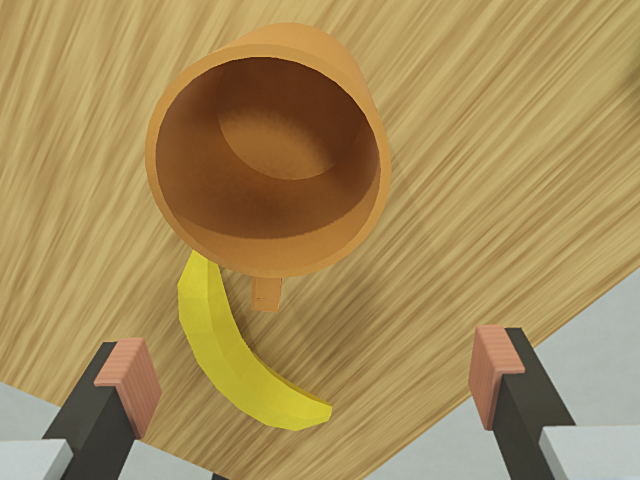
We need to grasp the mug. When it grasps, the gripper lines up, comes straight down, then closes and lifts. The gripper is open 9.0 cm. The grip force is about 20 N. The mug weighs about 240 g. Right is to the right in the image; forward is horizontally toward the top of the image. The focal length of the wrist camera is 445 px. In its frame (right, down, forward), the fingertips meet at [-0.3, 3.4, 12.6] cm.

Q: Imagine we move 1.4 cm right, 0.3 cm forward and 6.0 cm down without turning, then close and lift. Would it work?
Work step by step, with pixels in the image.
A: Open fingertips: [237, 251] and [464, 241]
Their height above the table: 8.1 cm
Way in: a finger hits the mug at [208, 249].
Answer: No.

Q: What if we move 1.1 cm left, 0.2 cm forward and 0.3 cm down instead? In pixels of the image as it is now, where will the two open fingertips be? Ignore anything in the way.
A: [119, 352] and [431, 341]

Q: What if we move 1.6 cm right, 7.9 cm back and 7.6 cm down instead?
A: [262, 370] and [436, 364]

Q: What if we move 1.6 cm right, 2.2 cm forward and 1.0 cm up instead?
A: [191, 330] and [568, 317]

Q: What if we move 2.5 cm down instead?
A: [180, 310] and [449, 299]

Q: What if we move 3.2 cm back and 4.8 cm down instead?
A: [207, 337] and [425, 329]

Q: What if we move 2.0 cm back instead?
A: [166, 412] and [460, 403]
